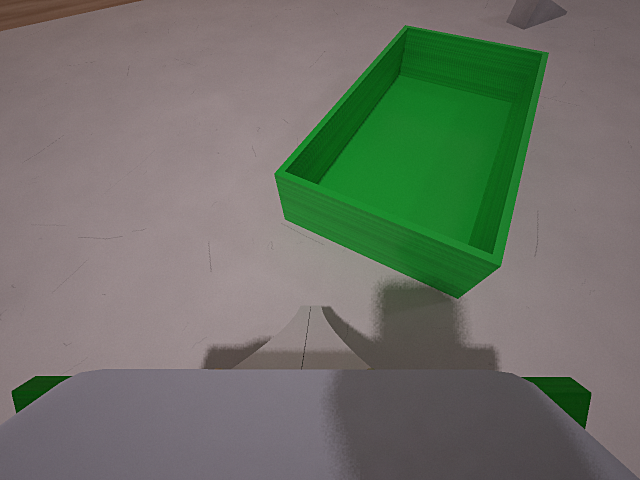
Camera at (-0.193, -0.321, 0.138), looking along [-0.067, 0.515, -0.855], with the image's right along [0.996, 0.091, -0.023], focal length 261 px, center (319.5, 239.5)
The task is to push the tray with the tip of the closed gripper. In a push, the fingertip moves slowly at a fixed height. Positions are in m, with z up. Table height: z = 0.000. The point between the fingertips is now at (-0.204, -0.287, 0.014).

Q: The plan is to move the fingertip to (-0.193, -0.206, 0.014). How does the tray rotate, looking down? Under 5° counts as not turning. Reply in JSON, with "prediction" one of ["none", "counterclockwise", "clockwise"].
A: {"prediction": "clockwise"}

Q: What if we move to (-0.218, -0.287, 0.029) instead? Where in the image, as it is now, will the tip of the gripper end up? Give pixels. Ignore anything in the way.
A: (275, 299)

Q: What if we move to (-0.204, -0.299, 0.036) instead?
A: (304, 327)

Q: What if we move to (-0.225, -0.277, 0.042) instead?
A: (259, 263)
